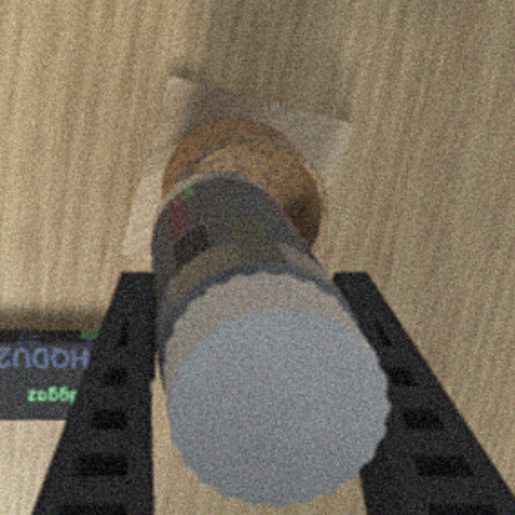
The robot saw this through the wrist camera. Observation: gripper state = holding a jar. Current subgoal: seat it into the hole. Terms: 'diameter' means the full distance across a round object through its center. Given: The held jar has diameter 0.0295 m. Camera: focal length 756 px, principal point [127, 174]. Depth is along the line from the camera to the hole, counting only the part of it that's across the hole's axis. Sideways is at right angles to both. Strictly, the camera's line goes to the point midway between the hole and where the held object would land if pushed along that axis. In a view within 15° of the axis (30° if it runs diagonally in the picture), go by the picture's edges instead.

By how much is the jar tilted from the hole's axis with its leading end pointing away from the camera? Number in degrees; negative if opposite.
1
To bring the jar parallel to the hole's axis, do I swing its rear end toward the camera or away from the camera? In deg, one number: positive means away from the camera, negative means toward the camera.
1
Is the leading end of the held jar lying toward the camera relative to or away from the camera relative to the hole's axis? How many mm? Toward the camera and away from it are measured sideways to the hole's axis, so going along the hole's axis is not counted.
Toward, 3 mm
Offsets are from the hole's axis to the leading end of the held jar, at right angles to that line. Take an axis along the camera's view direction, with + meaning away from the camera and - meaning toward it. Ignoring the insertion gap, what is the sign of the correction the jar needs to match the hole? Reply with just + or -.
+
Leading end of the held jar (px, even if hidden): [216, 233]
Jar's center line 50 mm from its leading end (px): [250, 331]
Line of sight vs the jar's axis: 19 degrees
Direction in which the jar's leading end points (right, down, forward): [0.01, -0.23, 0.97]
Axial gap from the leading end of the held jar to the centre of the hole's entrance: 12 mm
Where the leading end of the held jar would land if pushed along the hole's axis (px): [210, 216]
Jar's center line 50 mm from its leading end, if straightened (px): [253, 337]
